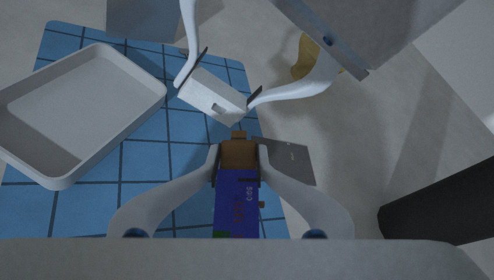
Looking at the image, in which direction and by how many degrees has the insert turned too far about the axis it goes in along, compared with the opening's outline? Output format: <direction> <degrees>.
counterclockwise 38
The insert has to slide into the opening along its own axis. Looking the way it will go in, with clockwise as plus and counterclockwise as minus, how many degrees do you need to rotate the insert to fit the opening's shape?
+38°
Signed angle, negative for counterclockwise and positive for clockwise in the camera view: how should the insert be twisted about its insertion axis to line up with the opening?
38°
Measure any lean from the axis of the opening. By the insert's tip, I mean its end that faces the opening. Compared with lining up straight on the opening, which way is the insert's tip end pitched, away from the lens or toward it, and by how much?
Toward the lens, 11°
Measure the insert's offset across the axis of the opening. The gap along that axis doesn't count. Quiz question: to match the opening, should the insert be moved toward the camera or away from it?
Away from it
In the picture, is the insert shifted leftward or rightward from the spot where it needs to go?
It's shifted rightward.
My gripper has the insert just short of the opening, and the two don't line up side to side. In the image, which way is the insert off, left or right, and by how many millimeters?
Right, 11.9 mm
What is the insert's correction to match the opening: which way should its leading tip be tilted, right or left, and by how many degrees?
Right, 4 degrees
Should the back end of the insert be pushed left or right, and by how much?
Left, 4°
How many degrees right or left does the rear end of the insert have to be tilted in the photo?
4° left.
